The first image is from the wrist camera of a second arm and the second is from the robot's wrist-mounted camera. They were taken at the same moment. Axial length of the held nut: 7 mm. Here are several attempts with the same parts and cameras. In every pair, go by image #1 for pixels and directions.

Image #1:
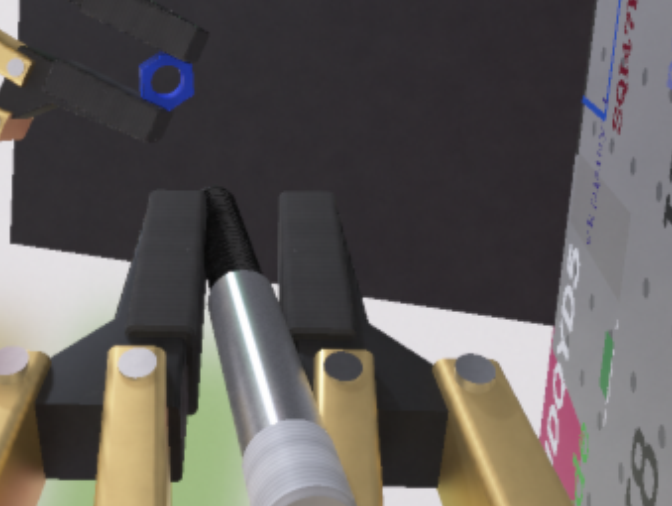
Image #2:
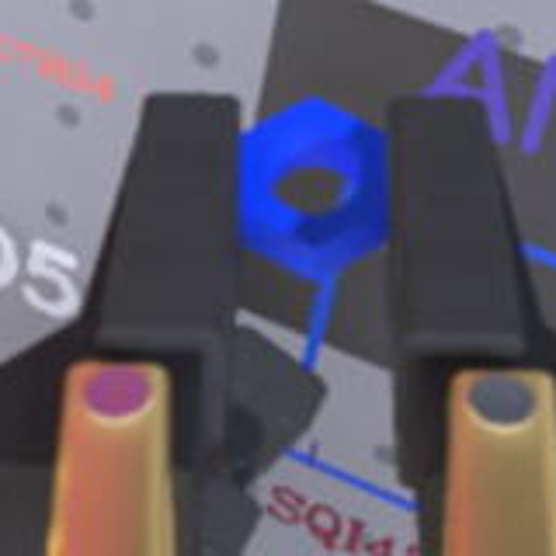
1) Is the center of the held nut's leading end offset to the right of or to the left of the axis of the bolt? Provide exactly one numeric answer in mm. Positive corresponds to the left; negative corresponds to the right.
+2.0

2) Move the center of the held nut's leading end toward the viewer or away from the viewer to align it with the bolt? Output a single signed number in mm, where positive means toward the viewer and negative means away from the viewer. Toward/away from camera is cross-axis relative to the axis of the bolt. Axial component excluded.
-1.5

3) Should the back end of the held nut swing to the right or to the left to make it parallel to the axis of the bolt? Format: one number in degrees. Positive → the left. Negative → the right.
-5

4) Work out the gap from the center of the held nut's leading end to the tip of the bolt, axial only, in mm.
69.4 mm

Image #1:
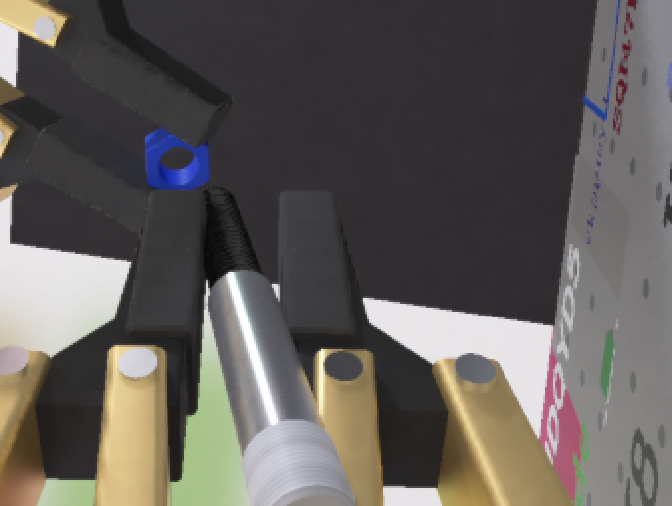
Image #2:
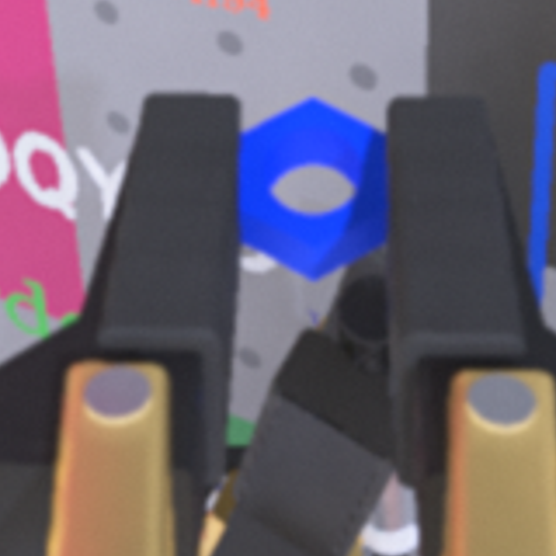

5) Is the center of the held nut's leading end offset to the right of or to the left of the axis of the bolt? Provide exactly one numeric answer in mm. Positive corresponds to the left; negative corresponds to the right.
+4.3

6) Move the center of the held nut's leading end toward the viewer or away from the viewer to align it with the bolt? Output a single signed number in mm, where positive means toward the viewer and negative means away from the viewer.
+2.4

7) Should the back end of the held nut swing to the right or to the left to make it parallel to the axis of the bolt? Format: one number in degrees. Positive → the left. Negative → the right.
+2

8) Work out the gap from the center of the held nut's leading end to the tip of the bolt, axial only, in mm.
26.2 mm

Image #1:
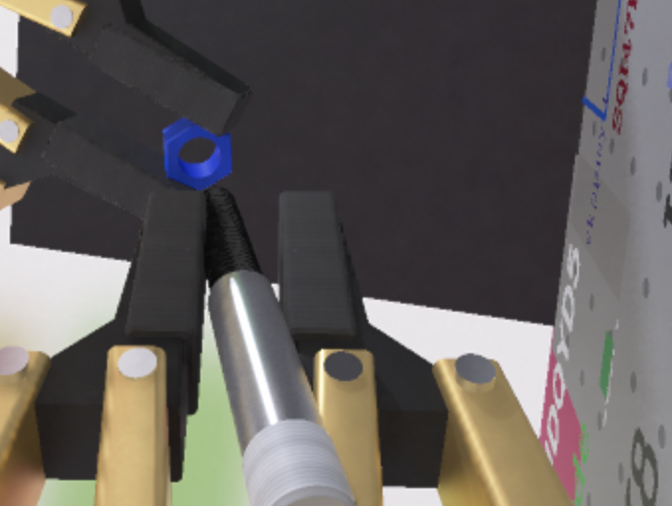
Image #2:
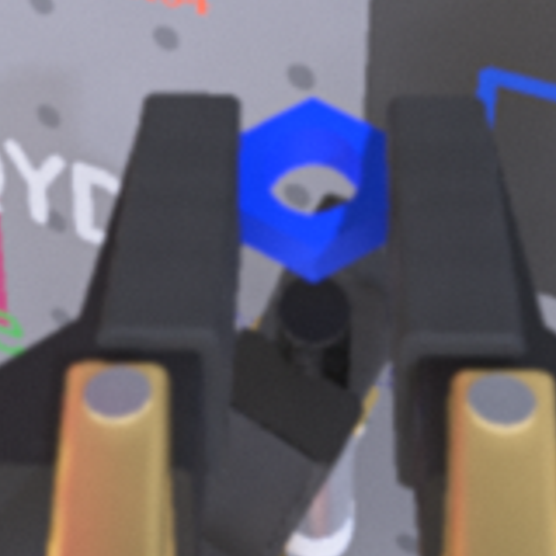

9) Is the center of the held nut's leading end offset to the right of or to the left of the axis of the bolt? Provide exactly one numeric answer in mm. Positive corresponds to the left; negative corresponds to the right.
-0.1

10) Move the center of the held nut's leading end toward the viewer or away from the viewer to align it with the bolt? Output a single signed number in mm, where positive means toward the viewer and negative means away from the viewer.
0.0

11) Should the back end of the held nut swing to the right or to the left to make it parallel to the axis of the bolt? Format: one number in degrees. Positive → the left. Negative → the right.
0

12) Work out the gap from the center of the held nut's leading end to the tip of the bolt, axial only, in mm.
21.8 mm
